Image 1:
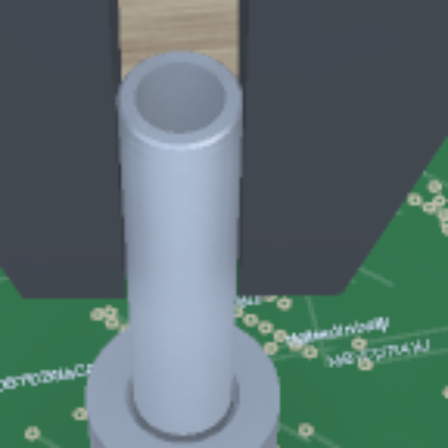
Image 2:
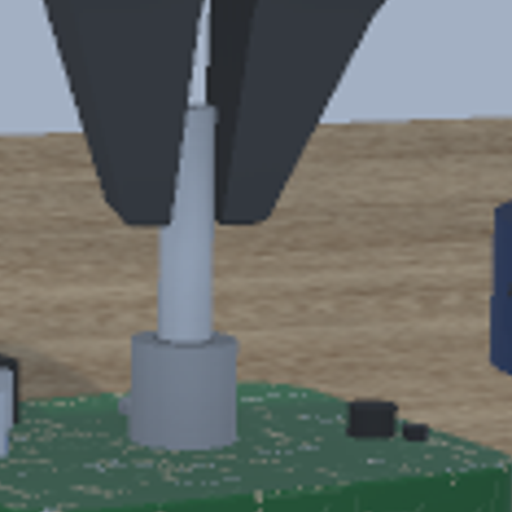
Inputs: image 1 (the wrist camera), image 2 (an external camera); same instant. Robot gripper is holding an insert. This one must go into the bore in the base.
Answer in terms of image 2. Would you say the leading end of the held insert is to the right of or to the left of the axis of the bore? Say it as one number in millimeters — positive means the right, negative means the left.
0.0

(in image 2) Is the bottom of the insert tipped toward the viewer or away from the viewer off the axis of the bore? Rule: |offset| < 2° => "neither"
neither
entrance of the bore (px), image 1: [182, 394]
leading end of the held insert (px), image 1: [182, 392]
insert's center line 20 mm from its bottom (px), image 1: [181, 220]
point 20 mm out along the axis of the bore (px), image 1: [181, 221]
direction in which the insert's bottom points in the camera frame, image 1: [0.00, 0.41, 0.91]
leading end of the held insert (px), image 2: [184, 337]
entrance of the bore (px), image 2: [184, 338]
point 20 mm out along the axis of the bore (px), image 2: [187, 190]
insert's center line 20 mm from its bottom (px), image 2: [187, 189]
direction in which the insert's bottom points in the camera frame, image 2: [-0.03, 0.97, 0.23]
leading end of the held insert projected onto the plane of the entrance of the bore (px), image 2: [184, 338]
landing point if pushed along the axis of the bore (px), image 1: [182, 393]
